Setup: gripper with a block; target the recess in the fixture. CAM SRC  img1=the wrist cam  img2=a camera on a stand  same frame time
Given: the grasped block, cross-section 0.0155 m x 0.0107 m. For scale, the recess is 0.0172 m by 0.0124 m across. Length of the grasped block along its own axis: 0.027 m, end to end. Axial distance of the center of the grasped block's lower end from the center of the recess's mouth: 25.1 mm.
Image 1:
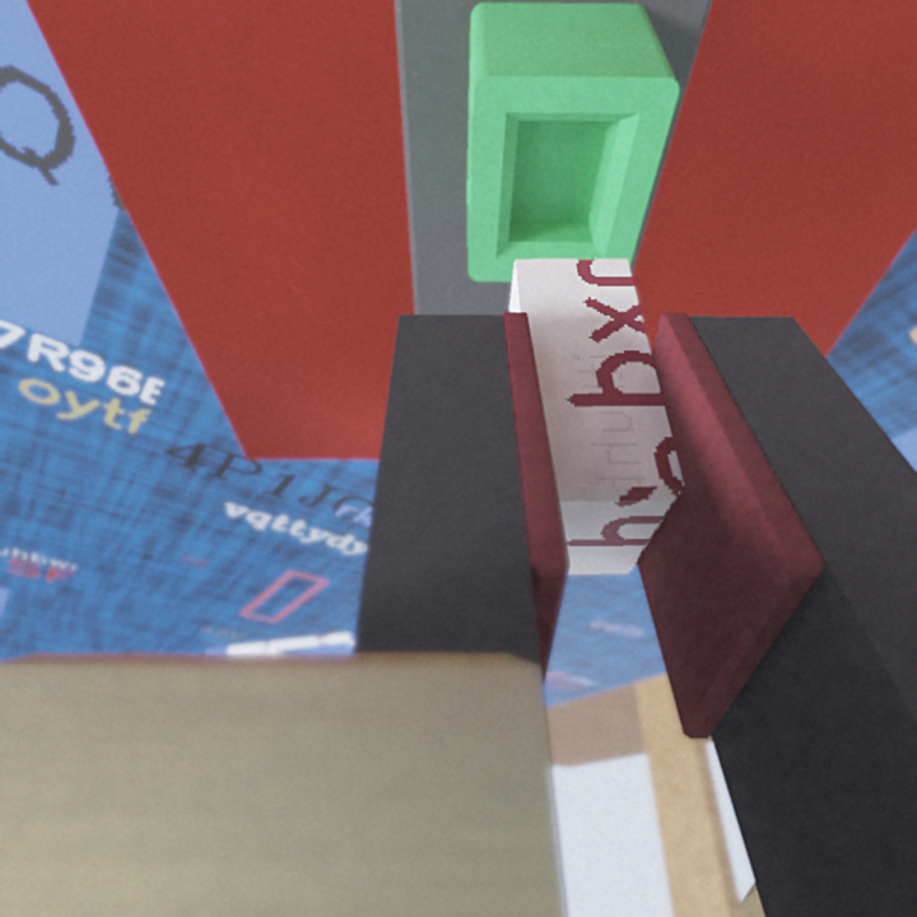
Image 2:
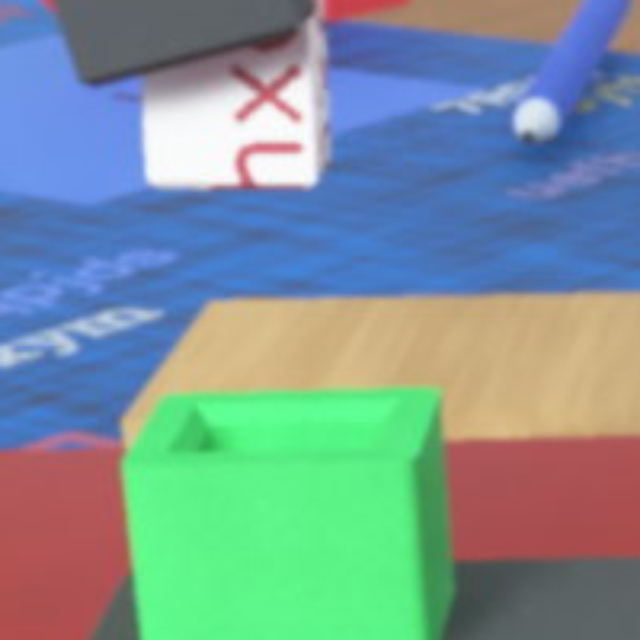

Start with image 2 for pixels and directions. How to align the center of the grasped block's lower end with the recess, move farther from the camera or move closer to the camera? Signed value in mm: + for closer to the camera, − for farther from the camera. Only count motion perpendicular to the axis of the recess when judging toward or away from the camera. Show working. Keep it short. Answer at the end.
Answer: Image 2: tip at (241, 177), recess at (285, 425)
Image 1: tip at (558, 314), recess at (560, 193)
Let g be the gap along the axis, d the offset away from image 2's camera, and s the offset to the right in image 2
s ≈ -2.1 mm
In image 2 it looks 23.3 mm out along the axis: 0.96 g + 0.29 d = 23.3
In image 1 it looks -2.3 mm across the axis (right is positive): 0.99 d - 0.12 s = -2.3
Solving: g = 25.0 mm, d = -2.6 mm
So: -2.6
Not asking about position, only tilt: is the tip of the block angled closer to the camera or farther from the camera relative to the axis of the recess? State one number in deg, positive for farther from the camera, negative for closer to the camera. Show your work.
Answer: If it were straight, the block would be seen about 77° from end-on
It's seen about 78° from end-on
Its back end leans 78 - 77 = 1° farther from the camera, so its tip points closer to the camera
So: -1
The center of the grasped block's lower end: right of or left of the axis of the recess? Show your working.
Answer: Tip at (241, 177), recess at (285, 425)
Gap along the axis ≈ 25.1 mm
Pushed straight in, it lands at (264, 434)
Its miss has a component of 21.3 px left
Scale that way ≈ 10.29 px/mm
Offset = 21.3 / 10.29 = 2.1 mm
So: Left
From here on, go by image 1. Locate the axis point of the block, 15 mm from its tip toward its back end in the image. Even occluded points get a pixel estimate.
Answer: (575, 428)
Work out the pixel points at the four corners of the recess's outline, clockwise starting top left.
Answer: (519, 127), (621, 128), (594, 249), (508, 249)
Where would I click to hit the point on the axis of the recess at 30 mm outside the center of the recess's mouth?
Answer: (588, 358)
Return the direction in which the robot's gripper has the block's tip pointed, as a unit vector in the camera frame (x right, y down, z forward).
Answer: [-0.02, -0.84, 0.54]
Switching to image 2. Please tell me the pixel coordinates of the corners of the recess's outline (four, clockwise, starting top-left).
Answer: (209, 408), (380, 404), (364, 442), (187, 447)
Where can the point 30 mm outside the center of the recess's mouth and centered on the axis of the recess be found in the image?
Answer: (257, 117)
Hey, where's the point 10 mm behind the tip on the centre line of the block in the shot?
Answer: (235, 69)
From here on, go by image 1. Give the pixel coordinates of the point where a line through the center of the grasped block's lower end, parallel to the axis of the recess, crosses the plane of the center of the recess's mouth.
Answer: (540, 182)
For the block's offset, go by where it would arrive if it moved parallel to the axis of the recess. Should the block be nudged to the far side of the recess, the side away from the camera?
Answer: Yes
